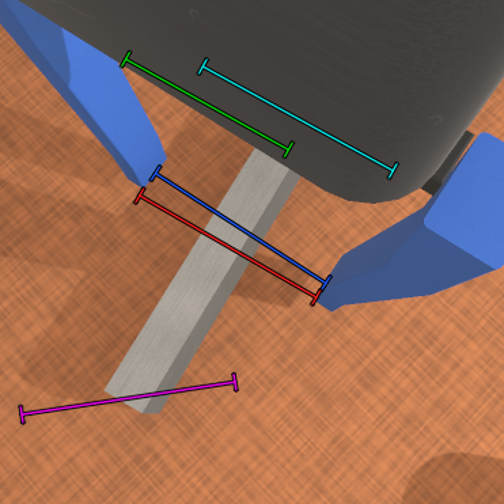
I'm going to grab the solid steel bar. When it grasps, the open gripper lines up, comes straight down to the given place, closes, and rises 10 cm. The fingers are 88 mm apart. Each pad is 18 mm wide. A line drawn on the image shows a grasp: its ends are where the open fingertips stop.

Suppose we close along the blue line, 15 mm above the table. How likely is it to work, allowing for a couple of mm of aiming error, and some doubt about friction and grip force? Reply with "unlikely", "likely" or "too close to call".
likely
